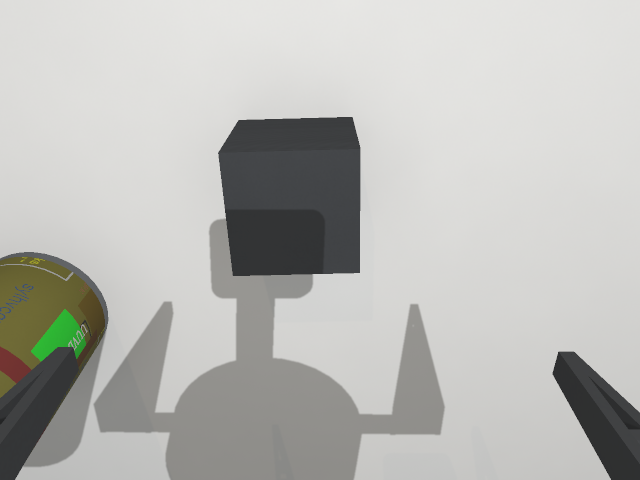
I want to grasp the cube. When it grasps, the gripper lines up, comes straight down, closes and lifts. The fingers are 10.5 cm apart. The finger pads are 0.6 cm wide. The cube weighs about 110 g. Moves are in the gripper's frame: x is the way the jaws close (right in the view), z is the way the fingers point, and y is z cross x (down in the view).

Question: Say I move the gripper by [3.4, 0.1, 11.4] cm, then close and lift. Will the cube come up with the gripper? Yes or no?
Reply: No

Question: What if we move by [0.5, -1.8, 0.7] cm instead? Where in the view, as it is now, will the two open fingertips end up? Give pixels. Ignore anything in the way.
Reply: [96, 271] and [580, 276]

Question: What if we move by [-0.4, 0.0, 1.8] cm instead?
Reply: [89, 311] and [507, 314]

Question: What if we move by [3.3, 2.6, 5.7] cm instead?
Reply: [258, 310] and [564, 313]

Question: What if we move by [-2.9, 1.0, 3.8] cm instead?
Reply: [40, 301] and [396, 304]

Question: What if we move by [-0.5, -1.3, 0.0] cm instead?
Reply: [40, 310] and [544, 314]

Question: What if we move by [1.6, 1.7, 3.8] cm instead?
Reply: [197, 320] and [544, 323]

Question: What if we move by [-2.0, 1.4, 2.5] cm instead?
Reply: [51, 341] and [434, 344]
